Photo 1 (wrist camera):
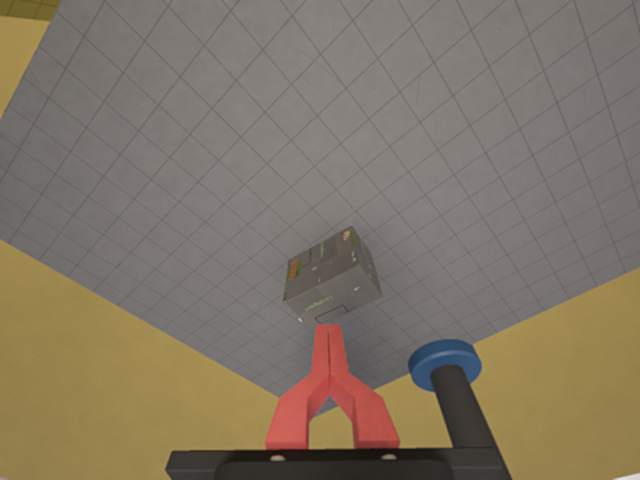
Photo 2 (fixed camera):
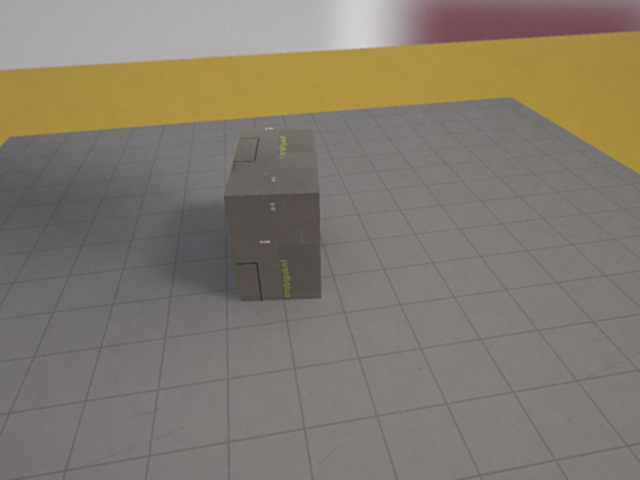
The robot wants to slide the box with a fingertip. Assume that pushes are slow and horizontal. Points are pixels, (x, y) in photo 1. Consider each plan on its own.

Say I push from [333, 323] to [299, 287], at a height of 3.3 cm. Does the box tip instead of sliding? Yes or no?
No

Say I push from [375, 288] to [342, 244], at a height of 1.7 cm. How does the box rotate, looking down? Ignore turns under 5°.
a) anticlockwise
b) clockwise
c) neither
a

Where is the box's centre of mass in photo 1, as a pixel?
[331, 276]

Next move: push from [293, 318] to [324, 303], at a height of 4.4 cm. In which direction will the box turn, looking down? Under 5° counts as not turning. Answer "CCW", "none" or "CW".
CCW
